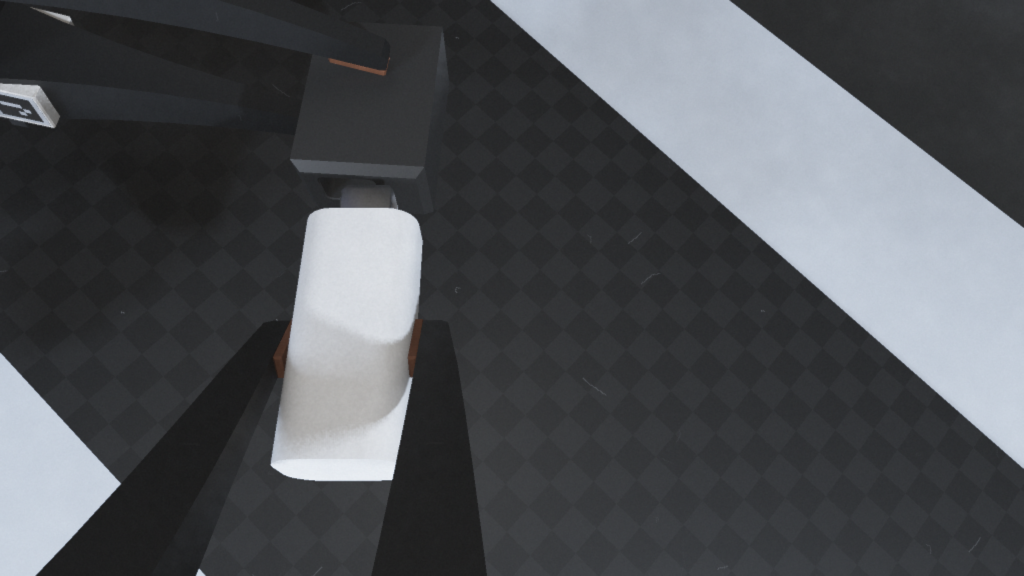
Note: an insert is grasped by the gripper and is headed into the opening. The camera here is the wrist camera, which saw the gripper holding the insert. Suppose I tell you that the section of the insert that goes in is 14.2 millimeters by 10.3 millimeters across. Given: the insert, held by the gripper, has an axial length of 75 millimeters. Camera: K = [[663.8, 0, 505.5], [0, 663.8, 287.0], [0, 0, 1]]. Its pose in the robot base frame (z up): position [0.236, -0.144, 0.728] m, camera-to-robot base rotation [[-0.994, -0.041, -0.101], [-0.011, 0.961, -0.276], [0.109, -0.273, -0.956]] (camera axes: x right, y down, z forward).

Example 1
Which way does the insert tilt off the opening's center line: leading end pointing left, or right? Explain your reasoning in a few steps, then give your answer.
Leading end at (370, 194)
50 mm back along its center line: (353, 365)
If it were straight, that would be at (342, 369)
The difference has a component of 9.1 px right
At about 4.14 px/mm, that's 9.1 / 4.14 = 2.2 mm
Its back end leans asin(2.2 / 50) = 3° that way, so its leading end points left
So: Left
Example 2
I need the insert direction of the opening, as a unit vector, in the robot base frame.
[-0.07, -0.99, -0.09]
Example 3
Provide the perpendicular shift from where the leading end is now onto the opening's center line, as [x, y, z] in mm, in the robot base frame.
[6.8, 0.1, -5.7]
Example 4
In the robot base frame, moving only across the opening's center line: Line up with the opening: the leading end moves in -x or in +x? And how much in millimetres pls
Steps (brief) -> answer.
Move right ≈ -5.8 mm, along [-0.98, 0.08, -0.16]
Move away from the camera ≈ 6.8 mm, along [0.17, 0.08, -0.98]
x: -5.8 × -0.98 + 6.8 × 0.17 = 6.8 mm
So: +x, 6.8 mm
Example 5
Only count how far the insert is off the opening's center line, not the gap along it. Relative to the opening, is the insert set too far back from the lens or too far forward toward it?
Too far forward toward the lens, 6.8 mm.
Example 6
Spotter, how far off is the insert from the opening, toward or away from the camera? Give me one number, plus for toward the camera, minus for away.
+6.8 mm
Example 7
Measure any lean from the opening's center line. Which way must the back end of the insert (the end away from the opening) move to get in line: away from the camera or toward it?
Away from the camera
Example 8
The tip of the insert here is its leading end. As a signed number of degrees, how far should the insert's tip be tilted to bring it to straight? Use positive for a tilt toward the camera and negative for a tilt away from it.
+6°
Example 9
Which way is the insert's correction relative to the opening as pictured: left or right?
Left
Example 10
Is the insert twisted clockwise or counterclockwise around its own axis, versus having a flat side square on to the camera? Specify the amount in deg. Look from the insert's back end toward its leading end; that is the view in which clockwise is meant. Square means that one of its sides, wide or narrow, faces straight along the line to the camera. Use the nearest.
Counterclockwise, 13°
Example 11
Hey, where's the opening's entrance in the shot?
(350, 189)
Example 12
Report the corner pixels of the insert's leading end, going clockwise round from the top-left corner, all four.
(344, 185), (390, 185), (395, 203), (351, 203)
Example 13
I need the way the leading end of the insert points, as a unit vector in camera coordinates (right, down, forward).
[0.00, -0.90, 0.44]
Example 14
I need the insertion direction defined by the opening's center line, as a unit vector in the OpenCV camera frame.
[0.07, -0.93, 0.37]
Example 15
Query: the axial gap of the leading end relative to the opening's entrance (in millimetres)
3.8 mm
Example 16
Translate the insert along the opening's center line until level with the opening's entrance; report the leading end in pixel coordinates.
(372, 182)
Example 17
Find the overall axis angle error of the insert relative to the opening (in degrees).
6°
